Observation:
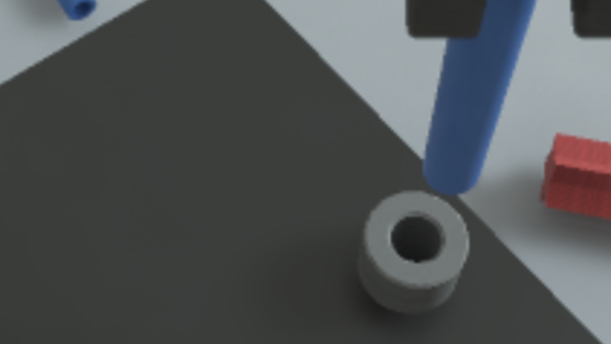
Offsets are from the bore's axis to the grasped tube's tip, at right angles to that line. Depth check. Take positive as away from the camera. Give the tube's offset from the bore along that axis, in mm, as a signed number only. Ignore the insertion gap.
-2.7
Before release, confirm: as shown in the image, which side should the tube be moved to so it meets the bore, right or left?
Left
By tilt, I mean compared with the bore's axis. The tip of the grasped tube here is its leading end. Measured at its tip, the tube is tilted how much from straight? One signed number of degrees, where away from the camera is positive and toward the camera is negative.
+7°
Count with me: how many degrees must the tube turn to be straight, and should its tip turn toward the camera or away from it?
7 degrees, toward the camera.
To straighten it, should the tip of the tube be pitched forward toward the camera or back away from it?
The tip should be pitched forward toward the camera.
